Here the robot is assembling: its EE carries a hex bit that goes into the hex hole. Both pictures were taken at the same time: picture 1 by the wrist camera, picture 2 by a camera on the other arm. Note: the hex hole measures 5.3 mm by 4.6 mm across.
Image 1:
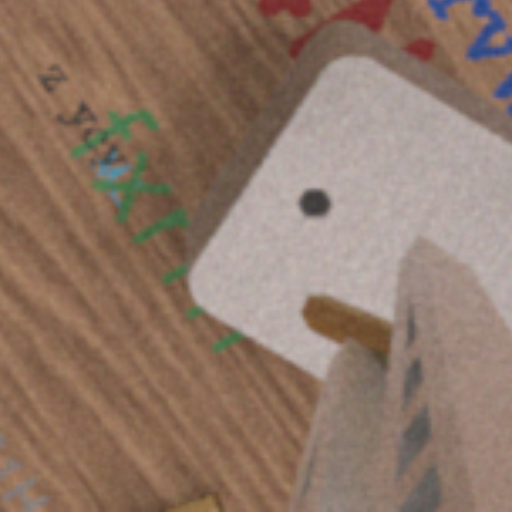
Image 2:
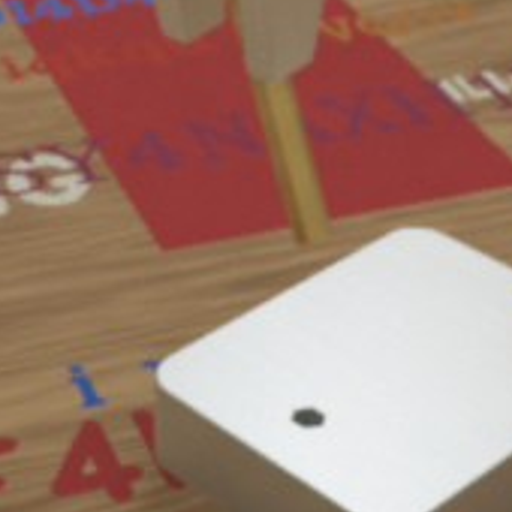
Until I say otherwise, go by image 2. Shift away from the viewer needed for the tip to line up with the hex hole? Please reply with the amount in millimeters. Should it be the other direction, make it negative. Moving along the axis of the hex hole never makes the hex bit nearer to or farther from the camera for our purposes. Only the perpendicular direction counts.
2.3
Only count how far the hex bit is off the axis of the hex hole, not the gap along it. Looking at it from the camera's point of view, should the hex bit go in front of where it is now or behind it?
behind
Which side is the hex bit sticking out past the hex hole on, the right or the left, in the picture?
left
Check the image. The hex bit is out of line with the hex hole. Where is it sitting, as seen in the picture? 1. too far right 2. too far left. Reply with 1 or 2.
2
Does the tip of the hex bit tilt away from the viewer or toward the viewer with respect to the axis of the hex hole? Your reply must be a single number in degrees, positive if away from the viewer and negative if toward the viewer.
-19
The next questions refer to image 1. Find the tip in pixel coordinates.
(317, 312)
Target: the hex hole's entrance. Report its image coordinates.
(314, 204)
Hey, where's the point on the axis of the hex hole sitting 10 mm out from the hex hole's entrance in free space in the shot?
(320, 238)
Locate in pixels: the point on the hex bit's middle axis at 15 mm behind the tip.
(359, 331)
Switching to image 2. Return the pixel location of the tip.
(314, 241)
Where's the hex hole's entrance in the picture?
(308, 417)
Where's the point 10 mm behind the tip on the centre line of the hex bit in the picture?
(294, 166)
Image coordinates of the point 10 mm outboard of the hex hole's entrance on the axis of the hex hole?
(313, 361)
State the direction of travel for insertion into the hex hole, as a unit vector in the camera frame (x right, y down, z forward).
[0.01, 0.74, 0.67]
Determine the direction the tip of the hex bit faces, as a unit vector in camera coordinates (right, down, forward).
[0.31, 0.89, 0.33]
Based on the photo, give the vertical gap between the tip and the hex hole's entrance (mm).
30.9 mm
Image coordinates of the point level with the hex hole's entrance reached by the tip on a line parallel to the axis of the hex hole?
(297, 426)
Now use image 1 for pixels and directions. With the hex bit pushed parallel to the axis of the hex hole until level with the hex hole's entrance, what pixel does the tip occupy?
(299, 197)
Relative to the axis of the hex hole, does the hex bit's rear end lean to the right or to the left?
right
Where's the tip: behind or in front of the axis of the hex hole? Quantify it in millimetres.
in front, 1.5 mm
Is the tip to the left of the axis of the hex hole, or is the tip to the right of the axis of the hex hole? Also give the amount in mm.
left, 2.2 mm
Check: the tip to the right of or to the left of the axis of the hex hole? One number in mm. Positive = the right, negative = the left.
-2.2
